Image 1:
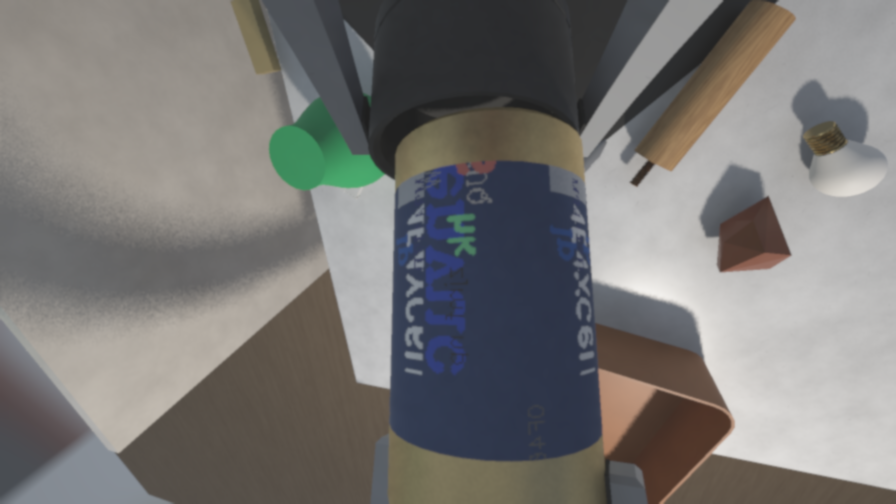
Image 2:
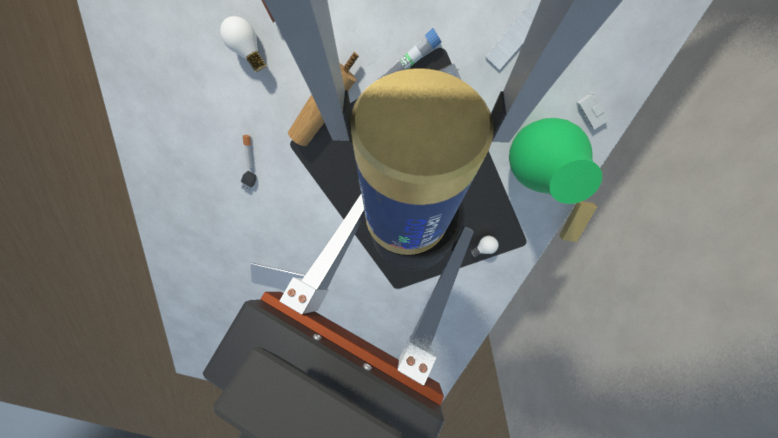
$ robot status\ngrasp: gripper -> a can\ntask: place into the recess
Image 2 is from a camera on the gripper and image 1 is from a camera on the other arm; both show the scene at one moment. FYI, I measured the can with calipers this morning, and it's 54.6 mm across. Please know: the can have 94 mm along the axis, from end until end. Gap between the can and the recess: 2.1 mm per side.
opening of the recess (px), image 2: (416,211)
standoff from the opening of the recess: 2.1 mm
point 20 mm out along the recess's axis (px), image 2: (418,199)
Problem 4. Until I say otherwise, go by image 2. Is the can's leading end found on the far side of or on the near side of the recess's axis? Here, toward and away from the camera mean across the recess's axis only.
near side
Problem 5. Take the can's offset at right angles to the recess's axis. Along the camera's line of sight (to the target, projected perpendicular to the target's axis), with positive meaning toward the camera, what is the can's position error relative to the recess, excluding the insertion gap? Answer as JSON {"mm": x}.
{"mm": 5.1}
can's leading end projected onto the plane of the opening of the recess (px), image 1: (486,148)
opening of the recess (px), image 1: (471,158)
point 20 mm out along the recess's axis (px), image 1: (472,217)
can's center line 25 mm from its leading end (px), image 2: (409,199)
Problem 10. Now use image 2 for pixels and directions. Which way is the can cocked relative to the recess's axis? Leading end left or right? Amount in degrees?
0 degrees
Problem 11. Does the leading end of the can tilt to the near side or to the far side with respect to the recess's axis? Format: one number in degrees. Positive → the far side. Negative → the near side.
-3
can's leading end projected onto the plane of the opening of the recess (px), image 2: (406,216)
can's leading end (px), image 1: (486,155)
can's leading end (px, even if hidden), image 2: (406,215)
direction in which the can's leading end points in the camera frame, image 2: [-0.01, 0.38, 0.92]
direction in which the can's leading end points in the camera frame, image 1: [0.00, -0.99, 0.16]
